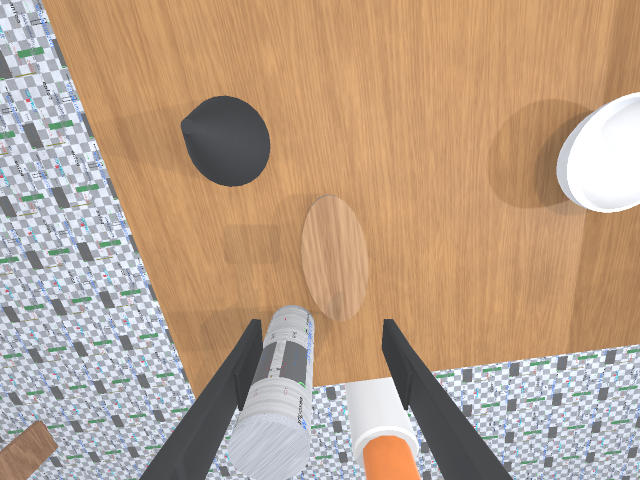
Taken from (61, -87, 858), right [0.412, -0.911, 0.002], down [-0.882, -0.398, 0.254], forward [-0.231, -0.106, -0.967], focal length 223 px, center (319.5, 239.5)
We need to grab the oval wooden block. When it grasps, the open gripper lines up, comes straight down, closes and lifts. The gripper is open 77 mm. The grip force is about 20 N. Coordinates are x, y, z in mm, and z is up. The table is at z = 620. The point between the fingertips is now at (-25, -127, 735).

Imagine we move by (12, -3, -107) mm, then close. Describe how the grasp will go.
A finger hits the oval wooden block on the way in.

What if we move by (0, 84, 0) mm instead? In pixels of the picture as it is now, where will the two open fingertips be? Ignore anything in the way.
(131, 285) and (259, 284)

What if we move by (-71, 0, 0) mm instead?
(227, 411) and (335, 411)

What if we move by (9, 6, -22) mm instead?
(266, 301) and (372, 301)

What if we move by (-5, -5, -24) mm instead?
(274, 321) and (376, 321)
